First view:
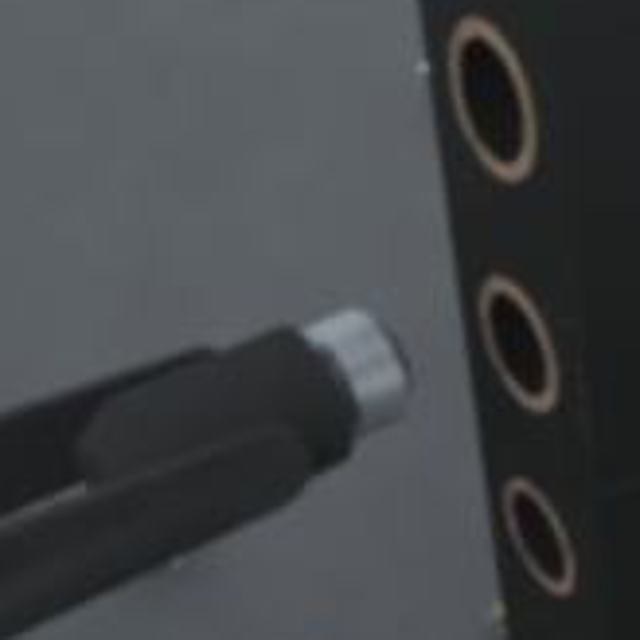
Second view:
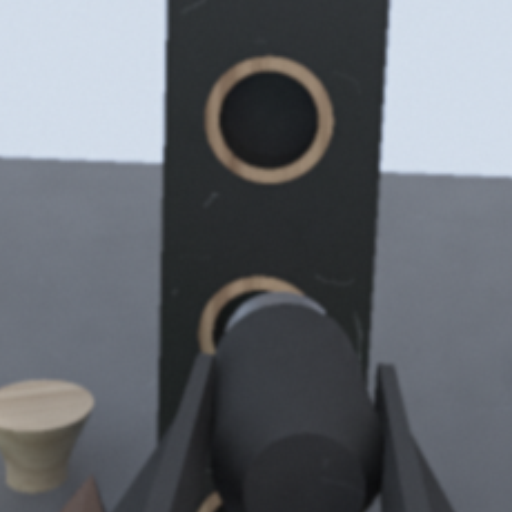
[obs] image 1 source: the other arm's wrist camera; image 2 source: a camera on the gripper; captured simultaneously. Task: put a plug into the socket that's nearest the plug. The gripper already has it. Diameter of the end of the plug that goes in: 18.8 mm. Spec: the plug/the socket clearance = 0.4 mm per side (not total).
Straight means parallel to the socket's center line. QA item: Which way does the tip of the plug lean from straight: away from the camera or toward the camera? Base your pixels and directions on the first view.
The tip leans 5° away from the camera.
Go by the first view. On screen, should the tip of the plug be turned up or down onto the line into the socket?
down
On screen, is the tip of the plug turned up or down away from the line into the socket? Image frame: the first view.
up
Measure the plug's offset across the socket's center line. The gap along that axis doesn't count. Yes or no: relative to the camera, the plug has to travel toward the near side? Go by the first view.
No
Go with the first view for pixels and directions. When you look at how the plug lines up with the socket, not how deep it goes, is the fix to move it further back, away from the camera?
Yes
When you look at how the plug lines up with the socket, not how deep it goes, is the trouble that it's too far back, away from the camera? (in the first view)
No
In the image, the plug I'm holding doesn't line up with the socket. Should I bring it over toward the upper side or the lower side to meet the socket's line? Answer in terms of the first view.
lower
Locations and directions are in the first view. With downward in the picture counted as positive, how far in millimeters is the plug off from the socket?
-6 mm
